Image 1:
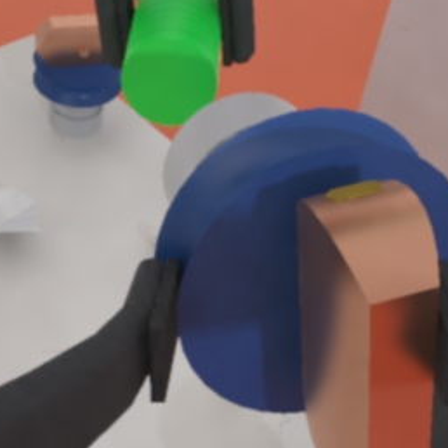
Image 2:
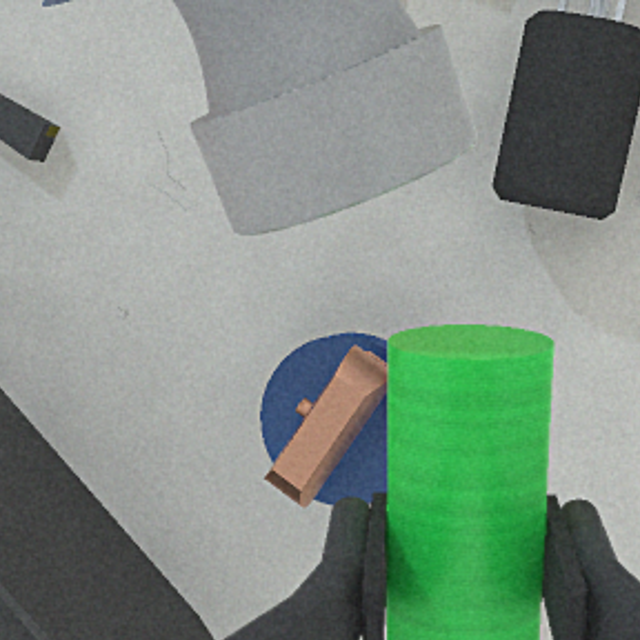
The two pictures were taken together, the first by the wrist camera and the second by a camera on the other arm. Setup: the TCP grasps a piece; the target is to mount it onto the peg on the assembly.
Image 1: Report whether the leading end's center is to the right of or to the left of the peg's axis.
right
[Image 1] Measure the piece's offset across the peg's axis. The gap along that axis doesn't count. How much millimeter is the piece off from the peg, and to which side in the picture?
12 mm to the right
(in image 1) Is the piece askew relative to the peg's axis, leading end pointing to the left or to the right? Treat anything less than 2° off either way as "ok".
left
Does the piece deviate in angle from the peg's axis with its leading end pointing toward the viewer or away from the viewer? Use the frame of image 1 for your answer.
away
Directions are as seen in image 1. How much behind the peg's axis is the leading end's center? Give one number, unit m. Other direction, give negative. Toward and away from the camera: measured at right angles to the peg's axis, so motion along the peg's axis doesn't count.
0.006
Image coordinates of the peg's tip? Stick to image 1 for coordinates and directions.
x=169, y=83
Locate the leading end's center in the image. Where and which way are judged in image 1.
x=239, y=166
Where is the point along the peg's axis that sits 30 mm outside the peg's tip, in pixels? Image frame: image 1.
x=153, y=191
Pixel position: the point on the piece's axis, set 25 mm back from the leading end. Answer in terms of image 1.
x=301, y=251
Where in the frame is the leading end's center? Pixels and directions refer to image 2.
x=355, y=185
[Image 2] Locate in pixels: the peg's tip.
x=471, y=340
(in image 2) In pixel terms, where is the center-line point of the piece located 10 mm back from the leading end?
x=315, y=78
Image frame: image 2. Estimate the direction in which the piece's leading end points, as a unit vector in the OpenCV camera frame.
[0.34, 0.86, 0.38]
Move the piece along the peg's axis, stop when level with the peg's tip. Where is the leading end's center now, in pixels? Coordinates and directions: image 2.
x=355, y=323
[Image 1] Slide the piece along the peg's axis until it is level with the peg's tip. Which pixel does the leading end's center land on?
x=240, y=123
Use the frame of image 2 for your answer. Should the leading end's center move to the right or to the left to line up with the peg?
right
